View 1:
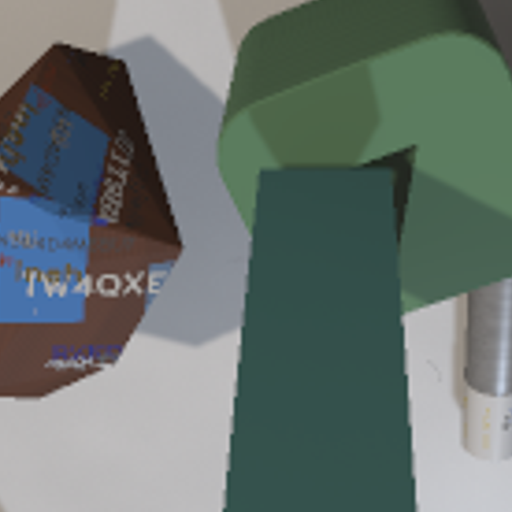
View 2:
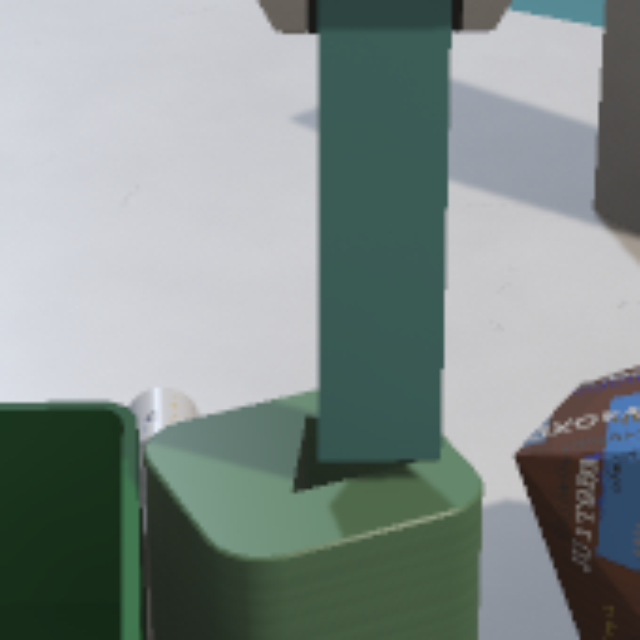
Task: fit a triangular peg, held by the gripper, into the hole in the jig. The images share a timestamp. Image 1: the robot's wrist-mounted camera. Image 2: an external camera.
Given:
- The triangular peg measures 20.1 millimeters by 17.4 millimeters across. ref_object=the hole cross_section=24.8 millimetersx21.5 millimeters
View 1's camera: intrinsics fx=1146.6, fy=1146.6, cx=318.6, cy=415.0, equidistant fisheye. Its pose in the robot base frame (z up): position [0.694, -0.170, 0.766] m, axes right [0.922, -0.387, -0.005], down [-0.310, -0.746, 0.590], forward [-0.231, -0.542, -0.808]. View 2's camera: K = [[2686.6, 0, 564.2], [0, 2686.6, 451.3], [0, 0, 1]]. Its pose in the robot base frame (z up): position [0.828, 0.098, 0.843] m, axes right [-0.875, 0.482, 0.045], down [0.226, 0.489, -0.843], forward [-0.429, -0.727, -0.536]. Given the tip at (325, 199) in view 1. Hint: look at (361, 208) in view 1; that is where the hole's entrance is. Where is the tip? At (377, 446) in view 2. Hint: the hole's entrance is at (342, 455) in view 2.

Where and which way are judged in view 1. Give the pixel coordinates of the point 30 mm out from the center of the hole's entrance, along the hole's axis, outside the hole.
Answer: (367, 302)

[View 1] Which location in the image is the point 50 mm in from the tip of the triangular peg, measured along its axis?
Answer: (322, 409)

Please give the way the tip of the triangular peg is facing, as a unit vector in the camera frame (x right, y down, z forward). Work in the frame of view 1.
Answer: [0.01, -0.66, 0.75]

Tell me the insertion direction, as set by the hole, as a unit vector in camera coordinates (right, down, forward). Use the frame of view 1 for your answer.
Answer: [0.00, -0.59, 0.81]

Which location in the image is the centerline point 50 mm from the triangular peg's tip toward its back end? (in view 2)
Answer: (381, 164)

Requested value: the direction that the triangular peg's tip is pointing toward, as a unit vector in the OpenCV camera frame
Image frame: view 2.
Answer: [-0.04, 0.89, 0.46]

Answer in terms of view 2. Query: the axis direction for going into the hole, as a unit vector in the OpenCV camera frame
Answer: [-0.04, 0.84, 0.54]

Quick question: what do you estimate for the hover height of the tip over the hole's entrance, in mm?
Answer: 3.5 mm

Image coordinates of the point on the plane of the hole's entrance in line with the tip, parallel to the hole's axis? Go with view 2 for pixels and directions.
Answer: (377, 464)

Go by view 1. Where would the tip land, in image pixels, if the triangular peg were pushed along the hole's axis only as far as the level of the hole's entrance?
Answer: (325, 190)

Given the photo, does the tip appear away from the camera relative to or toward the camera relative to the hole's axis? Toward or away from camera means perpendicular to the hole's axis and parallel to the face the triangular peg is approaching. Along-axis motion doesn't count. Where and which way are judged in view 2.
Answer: toward

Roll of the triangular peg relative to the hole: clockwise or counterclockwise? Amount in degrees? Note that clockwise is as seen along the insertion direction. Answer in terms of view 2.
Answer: clockwise, 23°

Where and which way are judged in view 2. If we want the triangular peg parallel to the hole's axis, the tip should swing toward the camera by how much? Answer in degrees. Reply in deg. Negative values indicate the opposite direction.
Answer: -5

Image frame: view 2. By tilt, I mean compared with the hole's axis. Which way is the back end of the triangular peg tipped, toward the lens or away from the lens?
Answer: Away from the lens

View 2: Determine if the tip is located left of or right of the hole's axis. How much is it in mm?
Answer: right, 5.9 mm

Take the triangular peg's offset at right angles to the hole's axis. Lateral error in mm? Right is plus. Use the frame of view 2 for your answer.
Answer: 5.9 mm

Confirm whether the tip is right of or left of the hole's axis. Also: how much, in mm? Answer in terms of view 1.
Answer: left, 5.7 mm

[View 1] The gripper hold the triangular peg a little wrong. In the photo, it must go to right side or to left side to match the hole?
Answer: Right side
